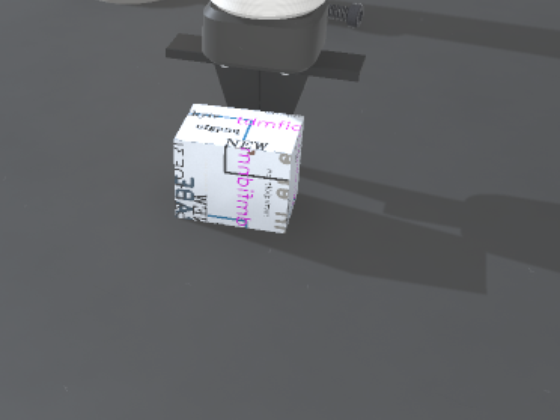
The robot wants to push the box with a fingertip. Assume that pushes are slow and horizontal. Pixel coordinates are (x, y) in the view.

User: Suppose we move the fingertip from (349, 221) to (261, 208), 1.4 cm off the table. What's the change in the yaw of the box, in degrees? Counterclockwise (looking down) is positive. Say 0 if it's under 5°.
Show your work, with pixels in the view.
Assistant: In the view, it goes mostly left.
The center of mass is at (238, 167). Projected to the push's height, it's at (238, 184).
The push's line passes below the center of mass.
Pushing left, below the center of mass, turns it clockwise.
Answer: -31
